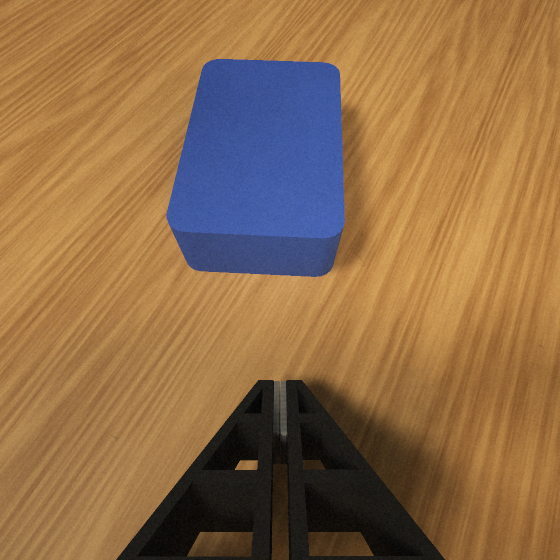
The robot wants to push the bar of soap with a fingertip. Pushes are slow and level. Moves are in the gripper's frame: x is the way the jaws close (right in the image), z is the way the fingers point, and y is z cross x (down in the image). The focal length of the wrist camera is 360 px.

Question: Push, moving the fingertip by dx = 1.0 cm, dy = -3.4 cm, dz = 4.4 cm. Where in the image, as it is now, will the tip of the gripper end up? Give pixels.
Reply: (306, 231)

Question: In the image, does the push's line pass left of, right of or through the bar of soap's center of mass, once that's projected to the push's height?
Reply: Right of it

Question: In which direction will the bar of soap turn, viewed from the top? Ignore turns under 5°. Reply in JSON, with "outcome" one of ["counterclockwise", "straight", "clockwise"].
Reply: {"outcome": "counterclockwise"}
